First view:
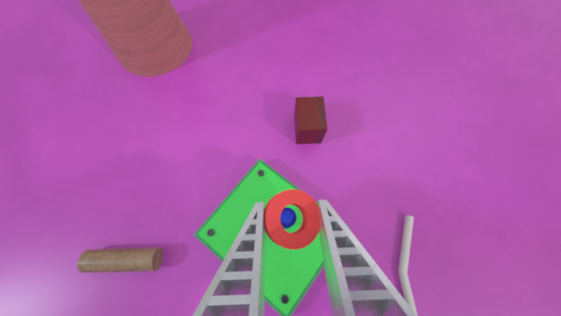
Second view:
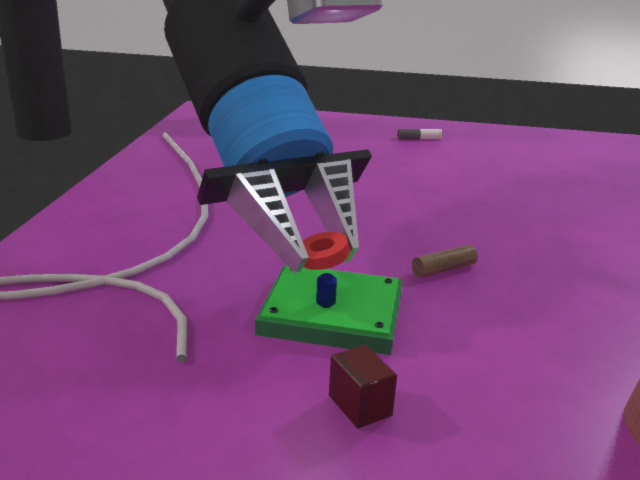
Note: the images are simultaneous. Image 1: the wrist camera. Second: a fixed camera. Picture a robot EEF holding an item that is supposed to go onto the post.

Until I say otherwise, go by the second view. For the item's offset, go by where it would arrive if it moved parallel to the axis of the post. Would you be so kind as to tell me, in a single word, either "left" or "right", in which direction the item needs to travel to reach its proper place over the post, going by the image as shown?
right

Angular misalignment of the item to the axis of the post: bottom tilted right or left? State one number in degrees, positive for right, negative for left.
15

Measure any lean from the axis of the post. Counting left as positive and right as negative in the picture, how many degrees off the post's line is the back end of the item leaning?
15°
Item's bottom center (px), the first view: (289, 218)
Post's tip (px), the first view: (286, 216)
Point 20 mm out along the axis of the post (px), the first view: (288, 212)
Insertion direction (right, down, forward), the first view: [0.00, 0.33, 0.95]
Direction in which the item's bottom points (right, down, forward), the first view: [-0.24, 0.24, 0.94]
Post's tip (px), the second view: (327, 275)
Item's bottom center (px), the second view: (324, 256)
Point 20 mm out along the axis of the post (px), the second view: (328, 241)
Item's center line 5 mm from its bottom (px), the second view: (322, 248)
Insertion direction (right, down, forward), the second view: [-0.04, 0.90, 0.44]
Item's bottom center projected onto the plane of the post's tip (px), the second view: (323, 274)
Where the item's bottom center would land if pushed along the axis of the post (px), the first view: (288, 220)
